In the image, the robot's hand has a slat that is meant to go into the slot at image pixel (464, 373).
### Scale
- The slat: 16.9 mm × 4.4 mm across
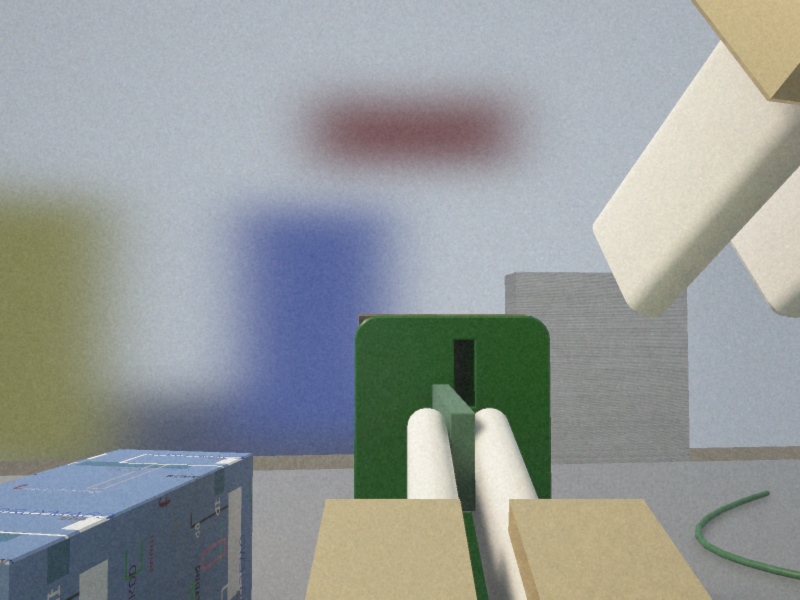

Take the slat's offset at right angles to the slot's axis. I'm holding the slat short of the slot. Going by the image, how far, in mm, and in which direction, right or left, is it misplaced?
7 mm, left
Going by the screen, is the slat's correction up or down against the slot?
The correction is up on the screen.
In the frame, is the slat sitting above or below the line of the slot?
Below
